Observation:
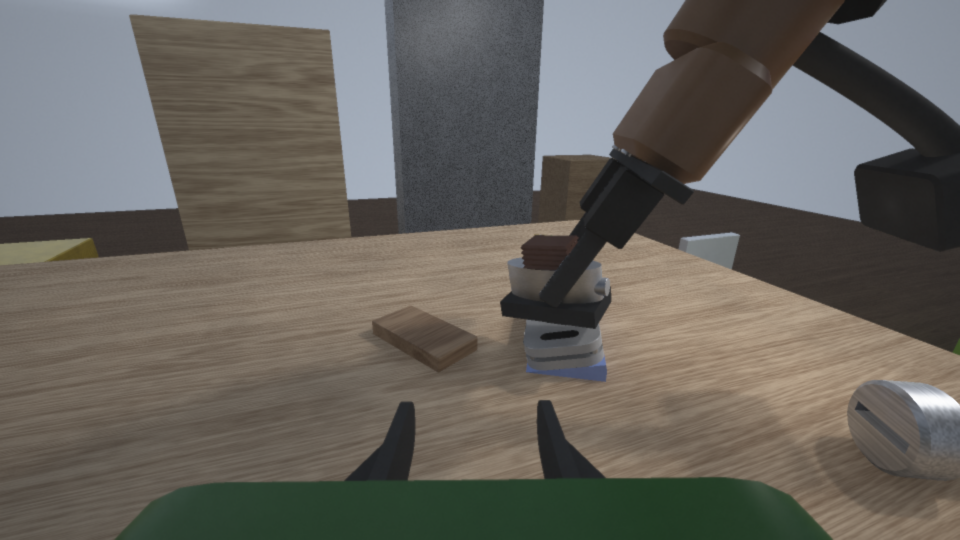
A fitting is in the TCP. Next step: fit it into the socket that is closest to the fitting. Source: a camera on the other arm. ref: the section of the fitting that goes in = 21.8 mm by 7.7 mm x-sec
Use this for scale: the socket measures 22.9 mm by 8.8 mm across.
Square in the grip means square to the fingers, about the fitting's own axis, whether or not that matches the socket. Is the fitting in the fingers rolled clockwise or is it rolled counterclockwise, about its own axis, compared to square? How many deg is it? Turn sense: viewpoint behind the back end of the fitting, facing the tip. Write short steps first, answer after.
Across its tip, its midline runs from [545, 319] to [570, 323]
Square in the fingers, that would run from [544, 322] to [571, 320]
So it's rolled about 21° clockwise
=> clockwise, 21 deg
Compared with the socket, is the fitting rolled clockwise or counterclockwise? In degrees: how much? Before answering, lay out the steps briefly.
Across its tip, its midline runs from [545, 319] to [570, 323]
Matched to the socket, that would run from [544, 322] to [571, 320]
So it's rolled about 21° clockwise
=> clockwise, 21 deg
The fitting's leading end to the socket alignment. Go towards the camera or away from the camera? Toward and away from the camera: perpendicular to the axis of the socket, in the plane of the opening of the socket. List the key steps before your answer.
Tip at [557, 321], socket at [559, 335]
Gap along the axis ≈ 5.9 mm
Pushed straight in, it lands at [559, 330]
Its miss has a component of 4.8 px away from the camera
Scale that way ≈ 0.81 px/mm
Offset = 4.8 / 0.81 = 5.9 mm
=> towards
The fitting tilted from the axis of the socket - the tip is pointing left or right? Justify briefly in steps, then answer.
Tip at [557, 321]
50 mm back along its center line: [549, 242]
If it were straight, that would be at [542, 242]
The difference has a component of 6.4 px right
At about 1.82 px/mm, that's 6.4 / 1.82 = 3.5 mm
Its back end leans asin(3.5 / 50) = 4° that way, so its tip points left
=> left
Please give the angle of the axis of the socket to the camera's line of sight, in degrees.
61 deg
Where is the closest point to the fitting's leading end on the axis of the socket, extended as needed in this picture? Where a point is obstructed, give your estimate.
[557, 326]
